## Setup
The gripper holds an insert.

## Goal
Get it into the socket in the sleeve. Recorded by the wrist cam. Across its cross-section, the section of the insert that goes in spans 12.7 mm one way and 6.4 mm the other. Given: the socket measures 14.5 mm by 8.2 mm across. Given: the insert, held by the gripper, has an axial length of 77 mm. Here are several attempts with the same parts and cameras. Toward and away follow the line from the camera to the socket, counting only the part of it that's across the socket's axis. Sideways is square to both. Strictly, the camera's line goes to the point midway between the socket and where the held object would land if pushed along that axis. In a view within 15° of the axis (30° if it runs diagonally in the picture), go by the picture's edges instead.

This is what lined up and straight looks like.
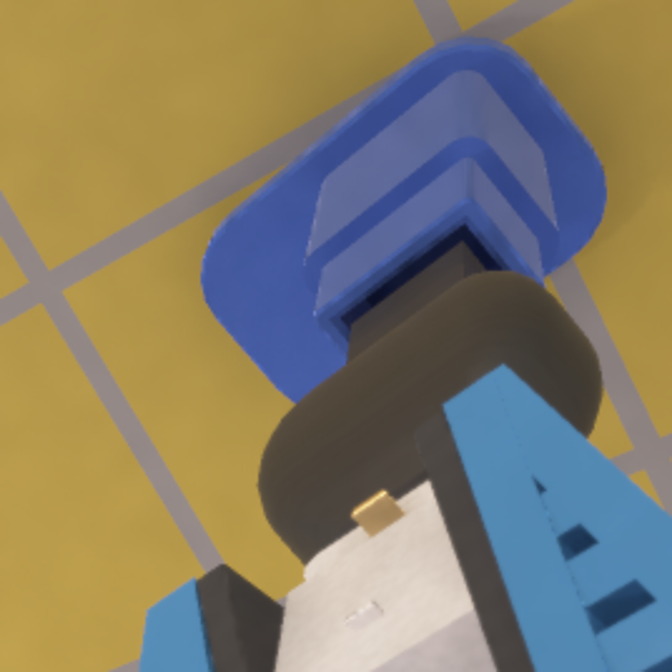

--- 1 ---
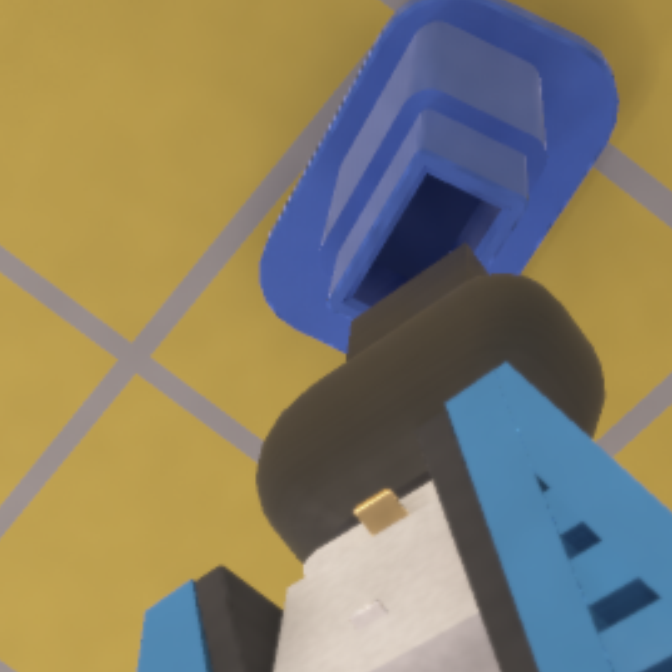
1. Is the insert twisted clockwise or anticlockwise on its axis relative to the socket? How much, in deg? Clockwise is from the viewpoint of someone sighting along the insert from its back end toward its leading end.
clockwise, 25°
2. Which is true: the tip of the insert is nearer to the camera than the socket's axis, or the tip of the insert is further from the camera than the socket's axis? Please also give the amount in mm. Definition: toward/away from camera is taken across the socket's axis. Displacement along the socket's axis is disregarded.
further, 1.7 mm
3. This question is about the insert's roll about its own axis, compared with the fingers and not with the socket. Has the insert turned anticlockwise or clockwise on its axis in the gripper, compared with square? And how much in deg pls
clockwise, 3°
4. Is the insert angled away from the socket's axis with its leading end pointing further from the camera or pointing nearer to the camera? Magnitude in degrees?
further, 2°
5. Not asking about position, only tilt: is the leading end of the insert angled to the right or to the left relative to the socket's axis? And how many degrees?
left, 1°
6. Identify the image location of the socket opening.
(424, 256)

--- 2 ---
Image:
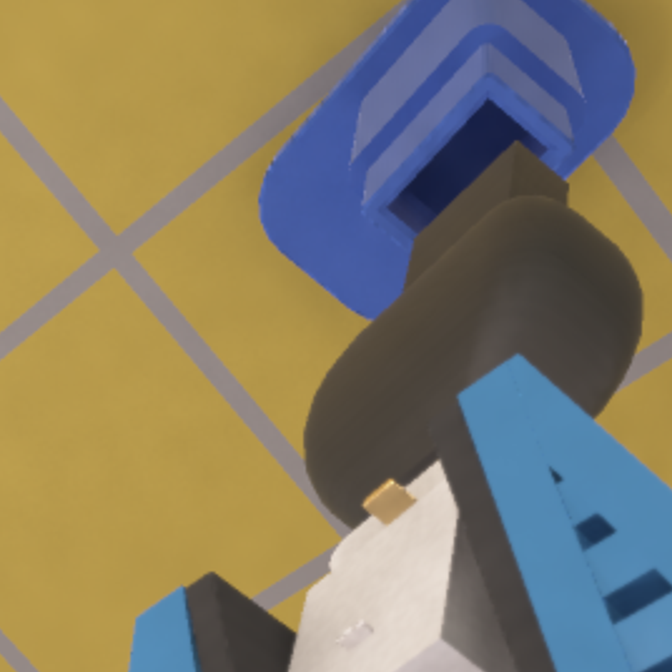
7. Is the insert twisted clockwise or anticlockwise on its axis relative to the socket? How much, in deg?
0°
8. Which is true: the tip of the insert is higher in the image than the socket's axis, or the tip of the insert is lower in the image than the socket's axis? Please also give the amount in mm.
higher, 2.9 mm
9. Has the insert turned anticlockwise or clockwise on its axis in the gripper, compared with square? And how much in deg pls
anticlockwise, 10°
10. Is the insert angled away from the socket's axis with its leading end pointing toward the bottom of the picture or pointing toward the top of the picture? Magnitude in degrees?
up, 9°
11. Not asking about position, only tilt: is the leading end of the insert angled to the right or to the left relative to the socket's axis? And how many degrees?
right, 3°
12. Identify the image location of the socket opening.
(465, 180)

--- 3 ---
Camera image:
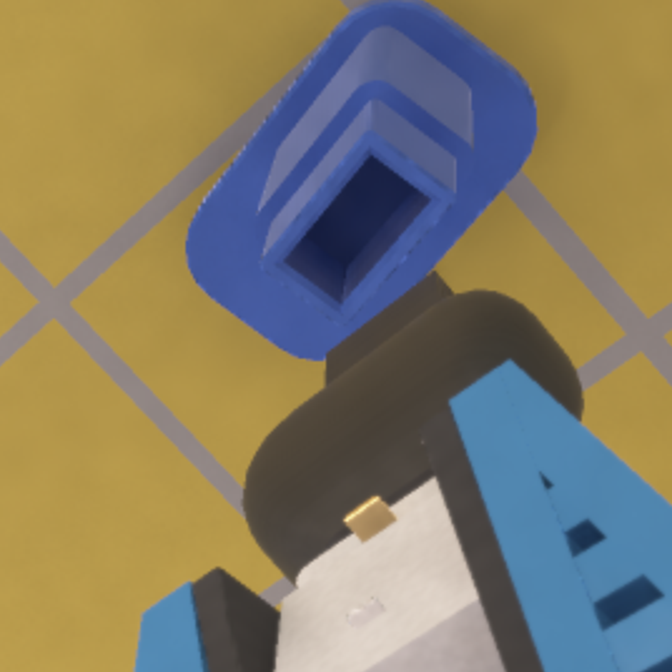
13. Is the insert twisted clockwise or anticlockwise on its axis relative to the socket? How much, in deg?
clockwise, 13°
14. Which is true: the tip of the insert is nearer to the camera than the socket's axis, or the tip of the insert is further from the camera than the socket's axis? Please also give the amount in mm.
further, 3.7 mm
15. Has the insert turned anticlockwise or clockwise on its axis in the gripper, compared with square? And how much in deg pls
0°
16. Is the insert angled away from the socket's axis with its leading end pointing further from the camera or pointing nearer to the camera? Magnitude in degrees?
further, 3°
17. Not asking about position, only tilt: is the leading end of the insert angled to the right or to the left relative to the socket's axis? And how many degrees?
left, 2°
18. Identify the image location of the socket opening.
(355, 233)

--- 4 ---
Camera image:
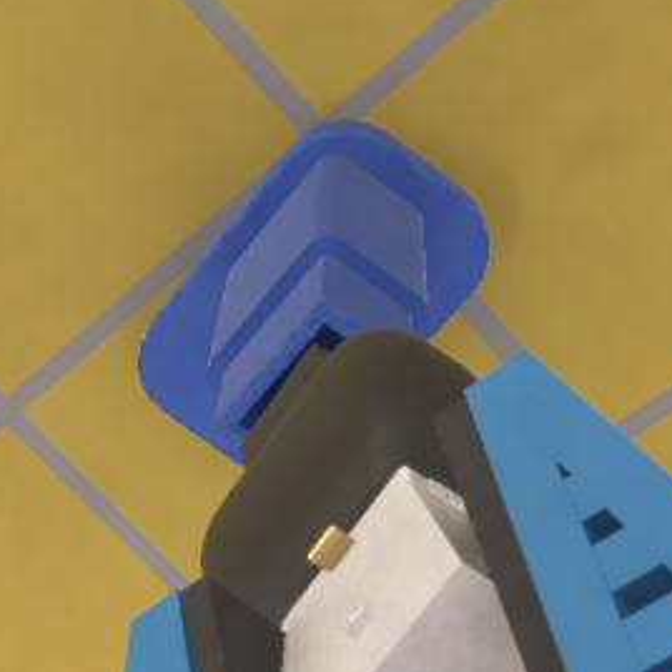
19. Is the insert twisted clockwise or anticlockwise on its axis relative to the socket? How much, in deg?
anticlockwise, 3°
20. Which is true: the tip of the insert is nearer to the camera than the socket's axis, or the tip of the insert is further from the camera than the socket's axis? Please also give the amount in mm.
nearer, 3.0 mm
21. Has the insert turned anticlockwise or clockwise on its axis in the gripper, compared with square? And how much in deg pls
anticlockwise, 16°
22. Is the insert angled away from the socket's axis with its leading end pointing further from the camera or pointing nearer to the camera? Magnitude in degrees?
further, 11°
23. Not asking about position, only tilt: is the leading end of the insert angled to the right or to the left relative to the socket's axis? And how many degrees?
left, 7°
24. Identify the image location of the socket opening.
(309, 398)

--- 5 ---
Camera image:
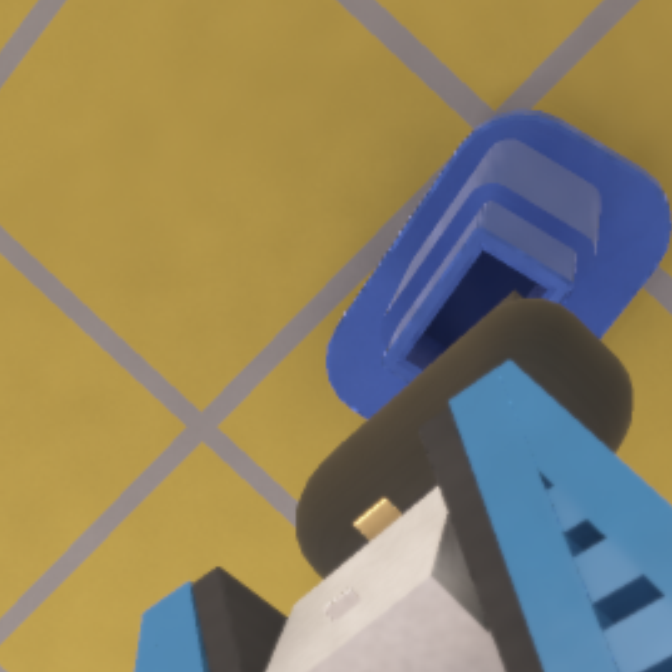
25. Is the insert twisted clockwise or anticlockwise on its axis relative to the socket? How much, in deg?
clockwise, 13°
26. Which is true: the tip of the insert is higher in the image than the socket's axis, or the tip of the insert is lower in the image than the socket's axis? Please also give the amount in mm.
higher, 3.6 mm
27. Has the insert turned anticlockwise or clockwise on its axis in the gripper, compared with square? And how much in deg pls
anticlockwise, 7°
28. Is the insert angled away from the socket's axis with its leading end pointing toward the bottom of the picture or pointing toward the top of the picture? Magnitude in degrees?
0°
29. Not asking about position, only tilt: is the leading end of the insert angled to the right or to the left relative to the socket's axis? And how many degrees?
0°
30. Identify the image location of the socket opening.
(473, 326)

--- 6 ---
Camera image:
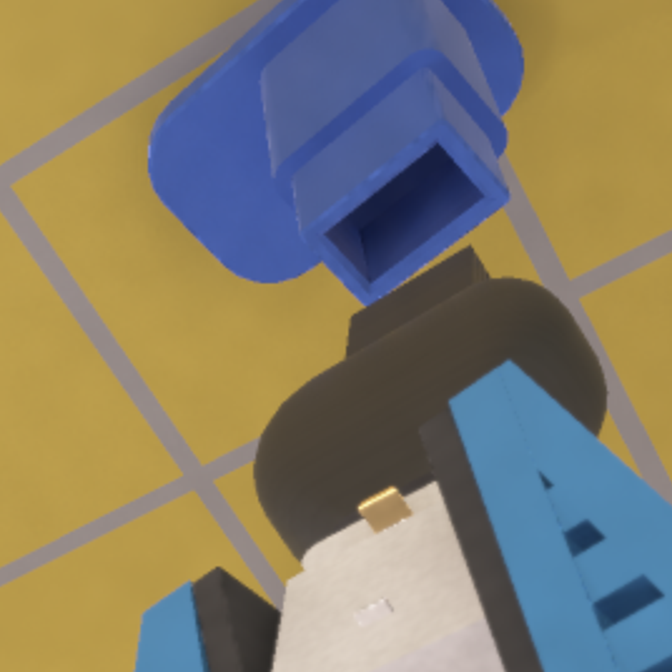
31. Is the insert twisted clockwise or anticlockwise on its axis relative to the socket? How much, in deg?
clockwise, 7°
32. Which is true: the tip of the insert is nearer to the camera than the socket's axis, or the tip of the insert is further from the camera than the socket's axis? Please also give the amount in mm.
0.0 mm
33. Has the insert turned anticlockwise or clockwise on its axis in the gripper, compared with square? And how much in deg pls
clockwise, 7°
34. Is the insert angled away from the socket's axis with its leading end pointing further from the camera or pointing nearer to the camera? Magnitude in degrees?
further, 11°
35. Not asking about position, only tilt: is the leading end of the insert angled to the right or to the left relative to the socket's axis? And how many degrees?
right, 5°
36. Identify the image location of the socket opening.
(404, 218)
